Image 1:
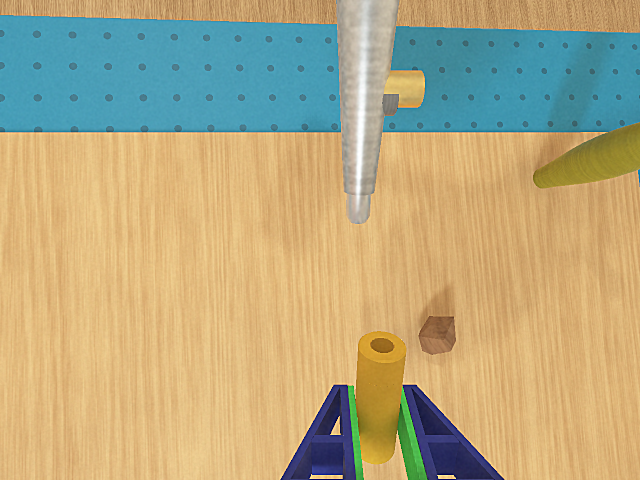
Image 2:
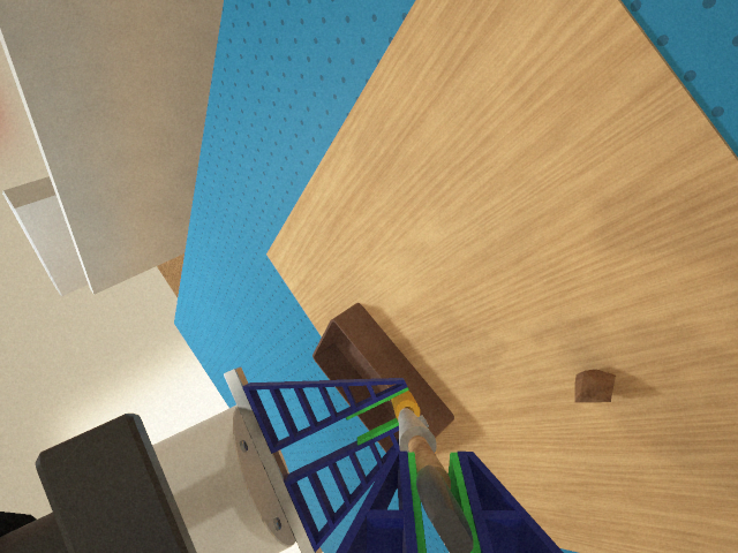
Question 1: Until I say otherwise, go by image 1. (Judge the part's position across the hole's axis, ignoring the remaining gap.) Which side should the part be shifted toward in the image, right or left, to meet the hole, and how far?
Right, 6.5 mm

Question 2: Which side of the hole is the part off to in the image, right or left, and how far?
Left, 6.5 mm

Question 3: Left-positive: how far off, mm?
6.5 mm

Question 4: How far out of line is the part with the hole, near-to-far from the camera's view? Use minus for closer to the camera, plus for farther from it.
-1.8 mm
